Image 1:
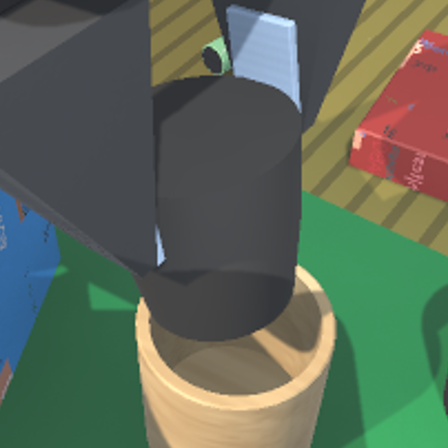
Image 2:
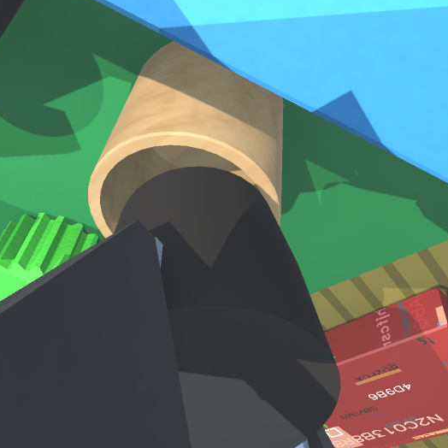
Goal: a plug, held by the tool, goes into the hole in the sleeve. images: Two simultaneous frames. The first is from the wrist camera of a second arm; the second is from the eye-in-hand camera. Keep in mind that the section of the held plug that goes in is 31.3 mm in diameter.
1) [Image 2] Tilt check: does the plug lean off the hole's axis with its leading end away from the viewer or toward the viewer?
Away

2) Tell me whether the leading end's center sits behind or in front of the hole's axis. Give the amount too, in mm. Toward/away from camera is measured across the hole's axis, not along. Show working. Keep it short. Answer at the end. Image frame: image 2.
Image 2: leading end at [196, 232], hole at [182, 214]
Image 1: leading end at [219, 284], hole at [235, 319]
Let g be the gap along the axis, d the offset away from image 2's camera, and s the offset to the right in image 2
s ≈ 3.1 mm
In image 2 it looks 2.4 mm out along the axis: 0.69 g + 0.73 d - 0.02 s = 2.4
In image 1 it looks -3.3 mm across the axis (right is positive): 0.99 d - 0.17 s = -3.3
Solving: g = 6.5 mm, d = -2.8 mm
Answer: In front, 2.8 mm
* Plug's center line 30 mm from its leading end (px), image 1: [195, 147]
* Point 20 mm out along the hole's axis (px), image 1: [240, 248]
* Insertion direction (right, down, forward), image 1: [0.01, 0.66, 0.75]
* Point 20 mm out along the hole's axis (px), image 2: [162, 298]
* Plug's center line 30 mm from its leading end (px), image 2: [204, 378]
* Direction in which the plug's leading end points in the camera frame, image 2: [-0.03, -0.56, 0.83]
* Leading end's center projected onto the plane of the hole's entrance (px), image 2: [200, 207]
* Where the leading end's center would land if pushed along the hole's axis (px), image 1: [218, 306]
